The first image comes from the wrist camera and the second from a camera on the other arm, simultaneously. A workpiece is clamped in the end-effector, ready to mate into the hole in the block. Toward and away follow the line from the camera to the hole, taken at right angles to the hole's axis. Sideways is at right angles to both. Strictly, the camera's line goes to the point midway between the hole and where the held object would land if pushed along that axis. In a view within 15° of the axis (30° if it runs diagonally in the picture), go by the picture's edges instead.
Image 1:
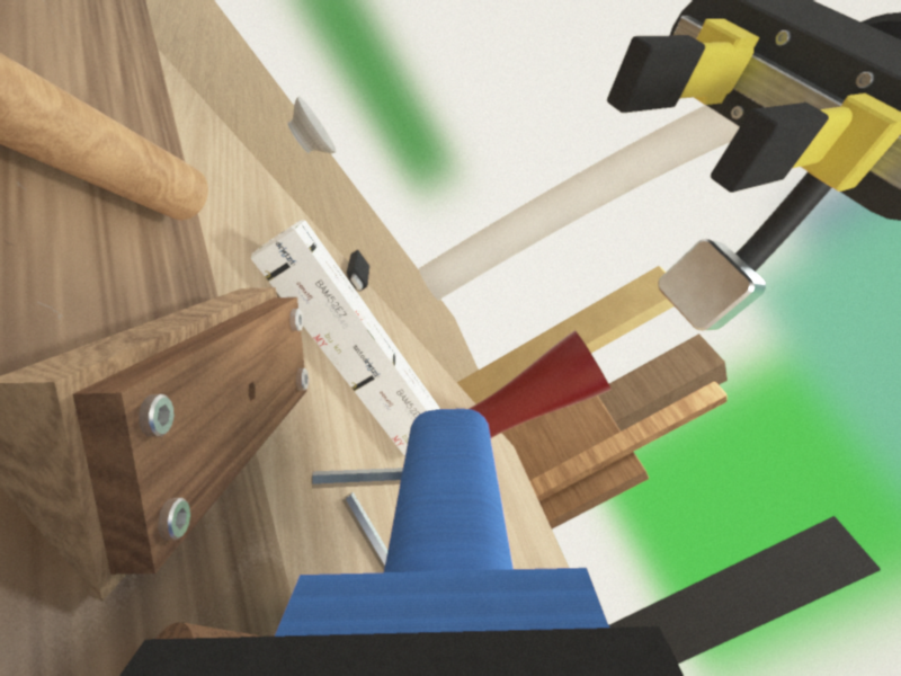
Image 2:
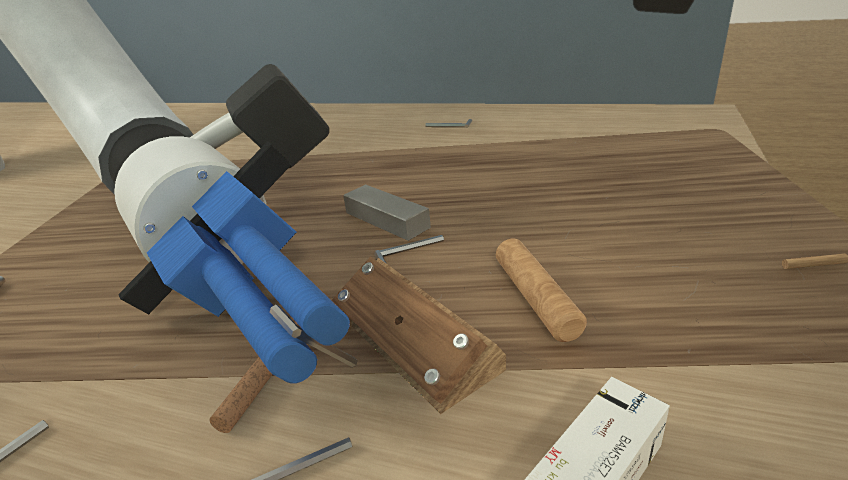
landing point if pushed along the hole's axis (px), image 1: [272, 480]
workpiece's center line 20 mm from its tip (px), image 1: [397, 476]
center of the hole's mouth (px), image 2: [398, 320]

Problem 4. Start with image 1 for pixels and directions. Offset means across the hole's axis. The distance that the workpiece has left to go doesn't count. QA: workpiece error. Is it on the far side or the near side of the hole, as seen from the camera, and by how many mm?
Far side, 14.5 mm
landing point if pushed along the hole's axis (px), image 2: [366, 371]
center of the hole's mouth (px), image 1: [252, 391]
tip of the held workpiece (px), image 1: [312, 479]

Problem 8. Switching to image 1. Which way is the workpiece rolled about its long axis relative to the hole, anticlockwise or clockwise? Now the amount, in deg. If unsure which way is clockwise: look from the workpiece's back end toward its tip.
Hard to tell from this view: somewhere between 5° clockwise and 27° anticlockwise. I'd look again from closer, or from another side.
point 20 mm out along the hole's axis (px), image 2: [372, 297]
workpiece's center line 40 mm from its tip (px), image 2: [291, 328]

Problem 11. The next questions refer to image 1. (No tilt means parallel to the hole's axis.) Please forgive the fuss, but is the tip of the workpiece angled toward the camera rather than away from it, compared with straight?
Yes

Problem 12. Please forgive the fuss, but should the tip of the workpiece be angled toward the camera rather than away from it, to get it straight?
No

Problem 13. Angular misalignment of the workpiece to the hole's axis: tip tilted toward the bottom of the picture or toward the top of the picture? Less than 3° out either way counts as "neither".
neither
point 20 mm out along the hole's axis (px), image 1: [344, 389]
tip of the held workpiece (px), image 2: [353, 362]
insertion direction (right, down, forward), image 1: [-1.00, 0.03, 0.02]

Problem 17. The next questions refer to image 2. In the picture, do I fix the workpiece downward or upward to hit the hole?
Fix it upward in the picture.
